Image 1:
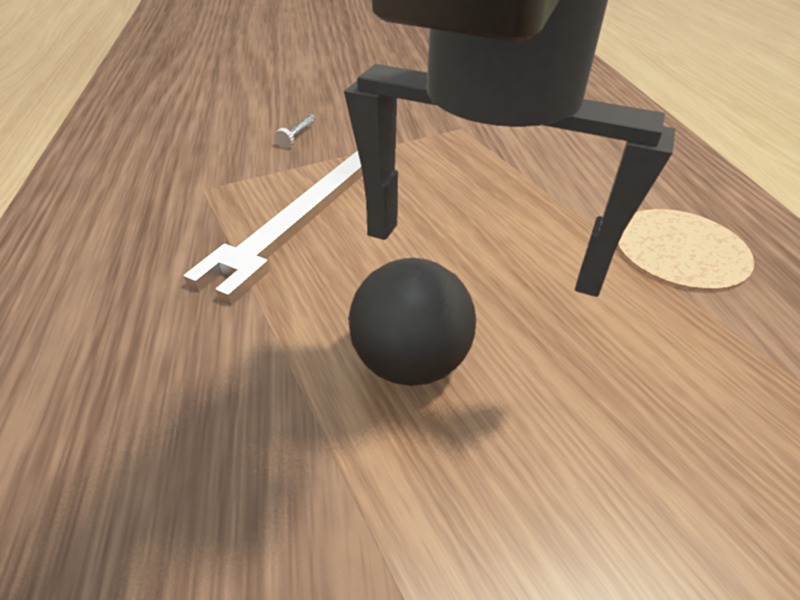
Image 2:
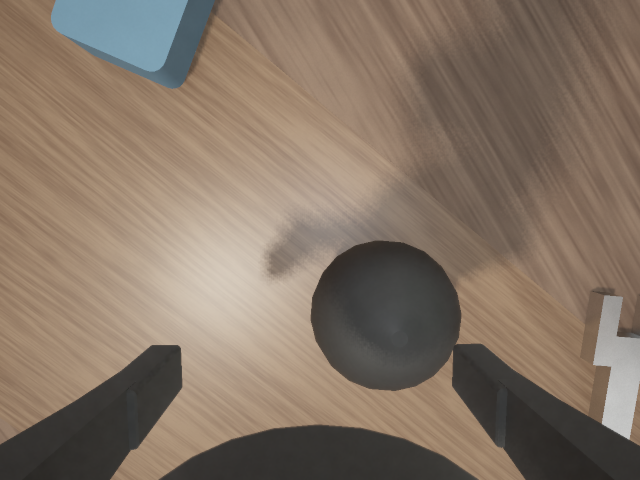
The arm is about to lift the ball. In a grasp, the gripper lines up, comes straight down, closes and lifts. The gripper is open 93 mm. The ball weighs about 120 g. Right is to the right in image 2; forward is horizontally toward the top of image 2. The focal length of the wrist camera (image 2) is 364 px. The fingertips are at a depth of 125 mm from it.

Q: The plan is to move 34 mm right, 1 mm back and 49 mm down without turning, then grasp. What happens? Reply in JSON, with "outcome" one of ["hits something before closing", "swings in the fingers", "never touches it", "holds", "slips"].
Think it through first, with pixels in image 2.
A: Open fingertips: (291, 323) and (484, 323)
Their height above the table: 45 mm
Way in: clear.
The fingers overlap it by 28 mm from their tips.
Width at the pads: 69 mm
Once gripped, the pads press on it about 10° from head-on.
Weight: about 120 g
Center of mass: (383, 312), 3 mm horizontally from the middle of where it's gripped
The pads can hold that.
Answer: {"outcome": "holds"}
